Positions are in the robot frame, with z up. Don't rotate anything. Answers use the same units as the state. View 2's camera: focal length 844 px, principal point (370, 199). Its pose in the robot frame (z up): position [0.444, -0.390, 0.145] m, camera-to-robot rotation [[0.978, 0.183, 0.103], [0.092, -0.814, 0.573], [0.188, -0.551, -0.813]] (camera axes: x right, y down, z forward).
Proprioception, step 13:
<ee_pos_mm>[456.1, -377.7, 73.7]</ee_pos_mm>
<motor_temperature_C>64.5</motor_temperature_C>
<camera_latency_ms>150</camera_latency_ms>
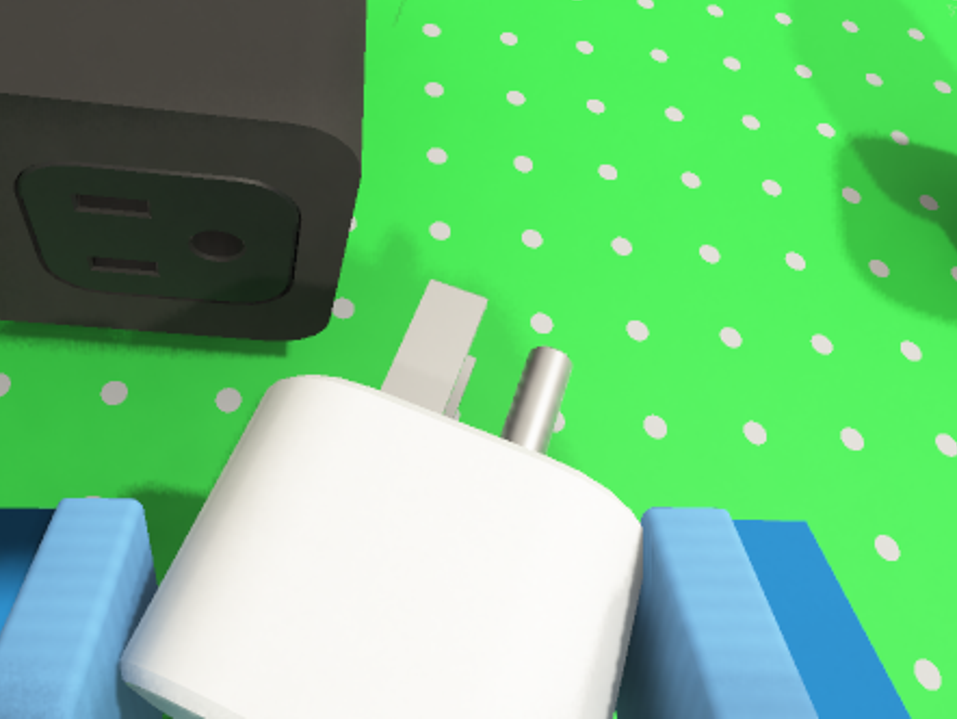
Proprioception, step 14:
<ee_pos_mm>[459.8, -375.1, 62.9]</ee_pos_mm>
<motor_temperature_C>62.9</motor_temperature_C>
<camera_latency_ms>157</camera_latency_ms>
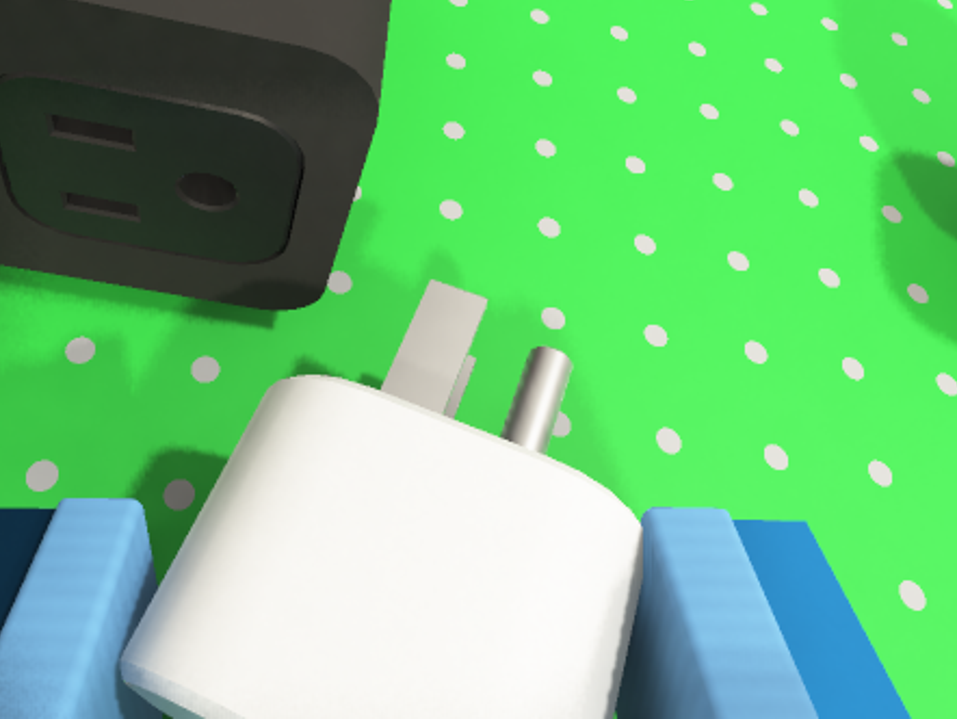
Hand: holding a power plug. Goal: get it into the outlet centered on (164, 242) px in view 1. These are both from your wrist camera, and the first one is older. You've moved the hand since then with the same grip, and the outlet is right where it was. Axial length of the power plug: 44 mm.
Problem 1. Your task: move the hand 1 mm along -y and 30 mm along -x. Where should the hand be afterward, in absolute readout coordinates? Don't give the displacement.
[429.8, -376.1, 62.9]

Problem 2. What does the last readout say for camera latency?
157 ms
